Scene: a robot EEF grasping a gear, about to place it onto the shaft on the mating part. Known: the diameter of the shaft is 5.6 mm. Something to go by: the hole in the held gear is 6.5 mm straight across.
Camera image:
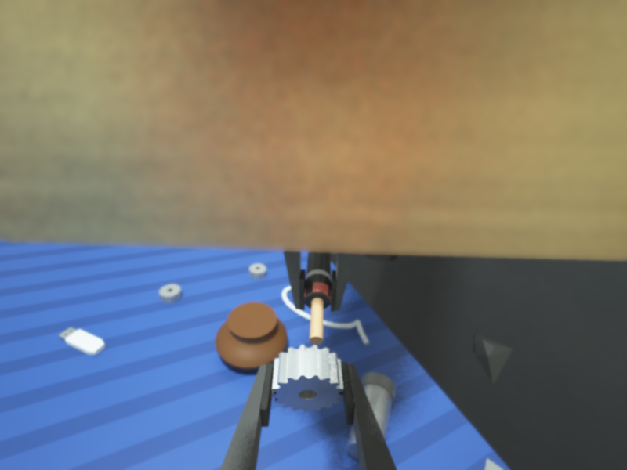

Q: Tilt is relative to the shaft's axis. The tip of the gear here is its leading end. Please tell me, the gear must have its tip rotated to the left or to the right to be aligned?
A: To the right.

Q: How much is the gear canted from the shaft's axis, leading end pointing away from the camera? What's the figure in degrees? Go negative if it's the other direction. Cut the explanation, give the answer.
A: 0
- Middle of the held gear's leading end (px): (307, 365)
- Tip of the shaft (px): (316, 340)
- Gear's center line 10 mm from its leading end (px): (307, 391)
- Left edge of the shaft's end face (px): (309, 340)
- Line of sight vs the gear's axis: 59°
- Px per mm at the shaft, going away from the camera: 1.5
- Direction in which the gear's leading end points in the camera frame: [-0.03, -0.58, 0.82]
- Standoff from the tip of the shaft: 0.0110 m
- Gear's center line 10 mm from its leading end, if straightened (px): (305, 391)
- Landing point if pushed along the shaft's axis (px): (308, 339)
